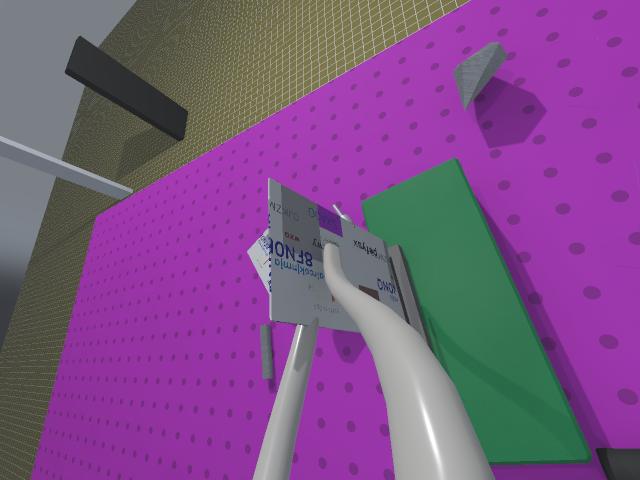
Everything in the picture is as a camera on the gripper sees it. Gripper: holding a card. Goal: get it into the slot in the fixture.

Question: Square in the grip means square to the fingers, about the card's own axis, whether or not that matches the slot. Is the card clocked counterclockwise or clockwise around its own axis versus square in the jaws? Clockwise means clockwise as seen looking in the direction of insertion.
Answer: clockwise
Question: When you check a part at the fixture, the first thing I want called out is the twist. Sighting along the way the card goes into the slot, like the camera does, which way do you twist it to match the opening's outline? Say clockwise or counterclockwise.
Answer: counterclockwise
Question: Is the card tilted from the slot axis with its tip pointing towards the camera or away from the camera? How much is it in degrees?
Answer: towards, 9 deg
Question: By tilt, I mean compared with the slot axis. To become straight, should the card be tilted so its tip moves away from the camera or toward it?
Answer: It should be tilted so its tip moves away from the camera.
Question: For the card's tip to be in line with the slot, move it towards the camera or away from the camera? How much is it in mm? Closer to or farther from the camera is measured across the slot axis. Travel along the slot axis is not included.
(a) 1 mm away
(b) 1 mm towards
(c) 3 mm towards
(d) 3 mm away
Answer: a
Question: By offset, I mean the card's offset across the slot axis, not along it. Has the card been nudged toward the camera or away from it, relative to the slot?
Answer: Toward it
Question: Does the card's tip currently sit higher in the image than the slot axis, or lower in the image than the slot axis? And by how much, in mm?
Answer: higher, 5 mm
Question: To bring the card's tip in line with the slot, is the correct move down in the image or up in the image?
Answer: down
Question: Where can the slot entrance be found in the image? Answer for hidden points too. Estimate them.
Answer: (401, 299)
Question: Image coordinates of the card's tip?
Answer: (394, 286)
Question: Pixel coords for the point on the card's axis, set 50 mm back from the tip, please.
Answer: (335, 265)
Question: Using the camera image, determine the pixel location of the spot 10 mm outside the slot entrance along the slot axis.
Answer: (395, 297)
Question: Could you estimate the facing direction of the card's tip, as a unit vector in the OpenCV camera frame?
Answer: [0.67, 0.27, 0.69]
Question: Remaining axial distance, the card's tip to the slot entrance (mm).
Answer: 20 mm
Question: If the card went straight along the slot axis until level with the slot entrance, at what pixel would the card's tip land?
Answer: (406, 292)
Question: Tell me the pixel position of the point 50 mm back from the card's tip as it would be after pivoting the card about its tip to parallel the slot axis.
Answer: (351, 266)
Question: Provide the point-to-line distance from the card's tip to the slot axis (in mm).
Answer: 5 mm
